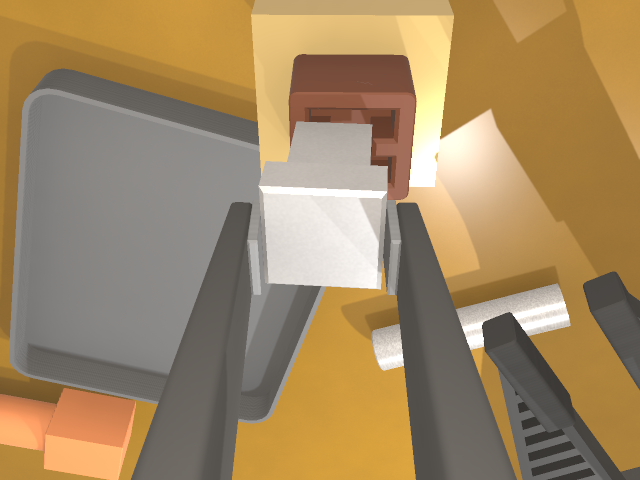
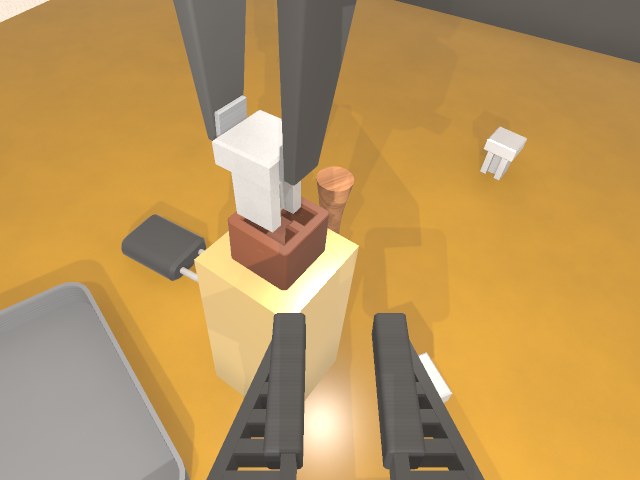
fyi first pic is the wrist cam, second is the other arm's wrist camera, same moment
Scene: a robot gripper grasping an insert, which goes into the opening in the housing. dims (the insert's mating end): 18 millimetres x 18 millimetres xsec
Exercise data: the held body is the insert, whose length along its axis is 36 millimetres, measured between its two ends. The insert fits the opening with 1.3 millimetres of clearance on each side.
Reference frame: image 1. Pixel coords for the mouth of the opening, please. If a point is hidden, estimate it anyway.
(351,149)

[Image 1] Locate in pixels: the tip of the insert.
(334,154)

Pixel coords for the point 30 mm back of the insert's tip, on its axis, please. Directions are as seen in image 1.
(324,226)

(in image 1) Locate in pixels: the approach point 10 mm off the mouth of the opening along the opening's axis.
(351,171)

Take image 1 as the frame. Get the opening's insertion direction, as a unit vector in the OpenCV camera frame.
[0.02, -0.61, 0.79]

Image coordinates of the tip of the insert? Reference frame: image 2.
(269,211)

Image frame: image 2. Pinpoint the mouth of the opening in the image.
(279,215)

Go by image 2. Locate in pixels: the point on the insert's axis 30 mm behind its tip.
(264,148)

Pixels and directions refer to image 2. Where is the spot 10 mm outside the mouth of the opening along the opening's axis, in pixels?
(279,197)

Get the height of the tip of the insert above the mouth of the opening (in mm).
0.7 mm

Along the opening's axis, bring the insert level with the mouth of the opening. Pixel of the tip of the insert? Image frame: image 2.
(269,212)

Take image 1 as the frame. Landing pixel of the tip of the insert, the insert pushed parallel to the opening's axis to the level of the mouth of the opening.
(334,153)

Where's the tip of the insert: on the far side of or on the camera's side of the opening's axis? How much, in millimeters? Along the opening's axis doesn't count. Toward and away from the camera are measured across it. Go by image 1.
Far side, 0.9 mm

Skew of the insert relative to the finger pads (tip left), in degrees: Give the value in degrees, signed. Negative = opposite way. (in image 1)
-5

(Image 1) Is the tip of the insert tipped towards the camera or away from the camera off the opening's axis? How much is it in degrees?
0°

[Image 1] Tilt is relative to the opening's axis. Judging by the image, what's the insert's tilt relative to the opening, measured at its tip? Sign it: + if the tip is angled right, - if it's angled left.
4°

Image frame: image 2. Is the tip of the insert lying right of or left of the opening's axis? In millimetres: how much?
Left, 3.9 mm

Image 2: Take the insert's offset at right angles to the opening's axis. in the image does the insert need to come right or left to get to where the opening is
right
